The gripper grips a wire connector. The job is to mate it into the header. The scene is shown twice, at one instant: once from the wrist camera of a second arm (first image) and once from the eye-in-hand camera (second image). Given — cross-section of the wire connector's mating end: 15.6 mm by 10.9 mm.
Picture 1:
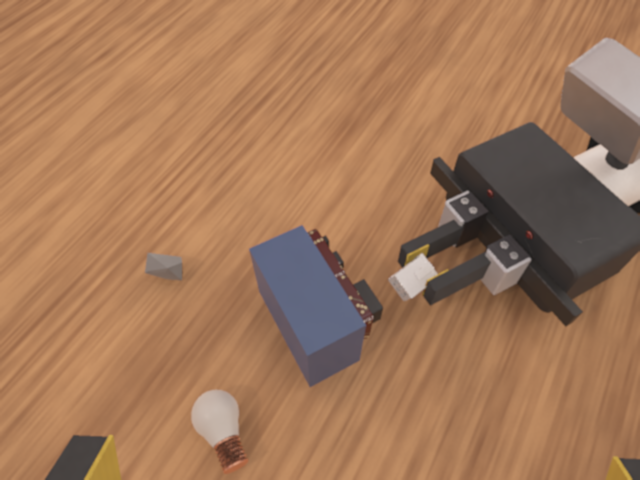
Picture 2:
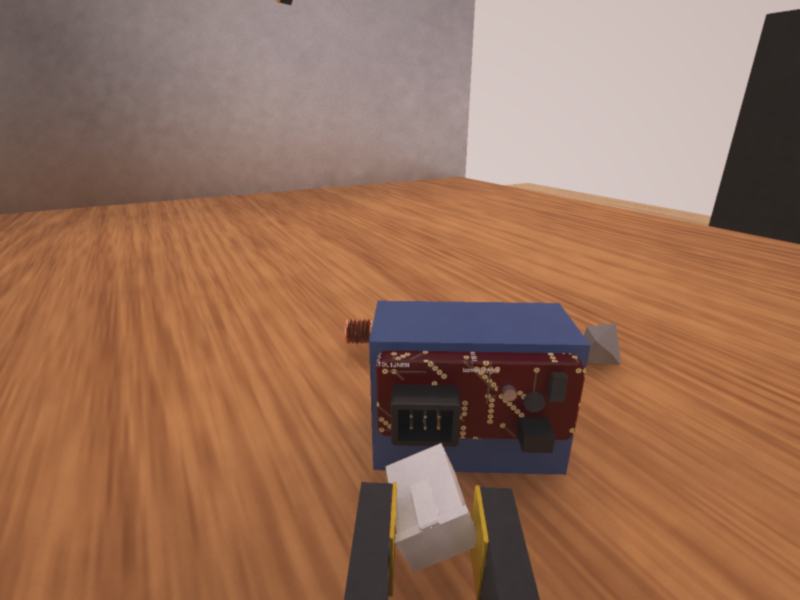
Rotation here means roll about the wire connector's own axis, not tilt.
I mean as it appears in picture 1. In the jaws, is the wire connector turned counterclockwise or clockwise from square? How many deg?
clockwise, 22.7°
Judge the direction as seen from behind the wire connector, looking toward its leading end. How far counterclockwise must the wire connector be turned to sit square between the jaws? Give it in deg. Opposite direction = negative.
-22.7
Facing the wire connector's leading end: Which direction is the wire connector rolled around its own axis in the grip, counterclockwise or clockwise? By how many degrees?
clockwise, 22.7°
